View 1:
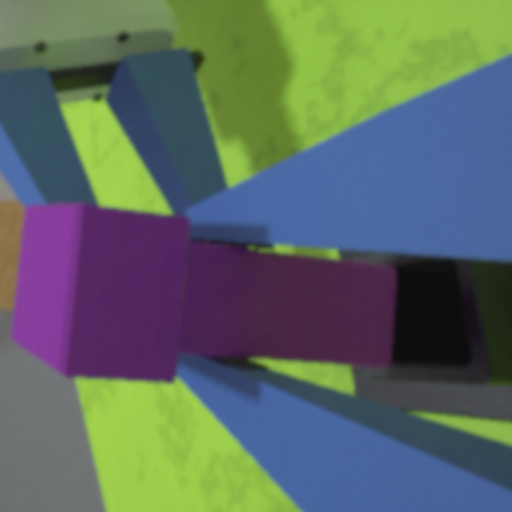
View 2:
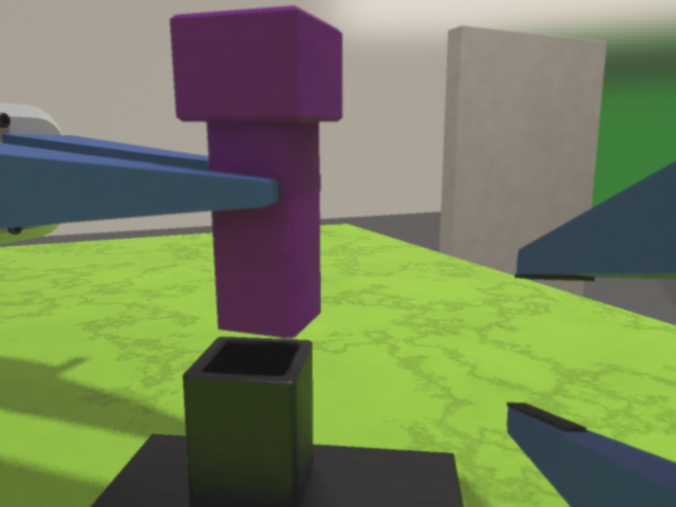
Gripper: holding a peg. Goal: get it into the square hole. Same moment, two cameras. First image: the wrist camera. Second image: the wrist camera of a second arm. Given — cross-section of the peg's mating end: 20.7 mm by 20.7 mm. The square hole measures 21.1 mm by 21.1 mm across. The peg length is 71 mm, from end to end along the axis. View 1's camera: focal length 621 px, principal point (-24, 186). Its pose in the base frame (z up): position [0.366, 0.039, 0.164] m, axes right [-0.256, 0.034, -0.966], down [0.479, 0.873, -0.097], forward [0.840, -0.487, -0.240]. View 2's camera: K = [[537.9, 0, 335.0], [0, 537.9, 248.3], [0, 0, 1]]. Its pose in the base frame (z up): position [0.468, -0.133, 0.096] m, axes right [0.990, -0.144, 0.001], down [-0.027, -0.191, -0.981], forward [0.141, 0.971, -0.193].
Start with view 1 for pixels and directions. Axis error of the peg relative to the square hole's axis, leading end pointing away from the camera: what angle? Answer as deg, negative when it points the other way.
0

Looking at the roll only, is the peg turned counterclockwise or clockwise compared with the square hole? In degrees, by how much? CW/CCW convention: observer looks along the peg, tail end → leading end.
12 deg clockwise

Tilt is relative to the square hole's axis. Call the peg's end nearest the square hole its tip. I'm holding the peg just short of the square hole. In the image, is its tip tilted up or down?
Down

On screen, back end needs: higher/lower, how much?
Lower, 2°

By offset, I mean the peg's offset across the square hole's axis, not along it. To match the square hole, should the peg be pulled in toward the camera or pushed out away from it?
Pulled in

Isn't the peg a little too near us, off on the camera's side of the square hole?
No
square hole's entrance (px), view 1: (411, 312)
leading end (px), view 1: (350, 309)
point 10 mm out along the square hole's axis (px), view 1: (373, 310)
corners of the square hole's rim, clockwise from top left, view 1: (363, 268), (452, 256), (470, 365), (375, 362)
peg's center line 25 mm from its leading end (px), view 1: (250, 300)
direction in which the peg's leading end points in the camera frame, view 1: [0.96, 0.13, 0.23]
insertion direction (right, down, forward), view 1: [0.97, 0.10, 0.24]
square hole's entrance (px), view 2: (252, 356)
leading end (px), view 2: (271, 319)
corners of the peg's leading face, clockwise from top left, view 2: (214, 329), (253, 303), (323, 310), (293, 339)
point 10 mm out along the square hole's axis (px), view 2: (251, 319)
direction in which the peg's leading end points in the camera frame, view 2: [0.00, 0.97, 0.22]
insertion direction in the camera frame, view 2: [0.00, 0.98, 0.19]
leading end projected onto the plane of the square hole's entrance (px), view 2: (272, 357)
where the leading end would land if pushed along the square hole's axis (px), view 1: (389, 312)
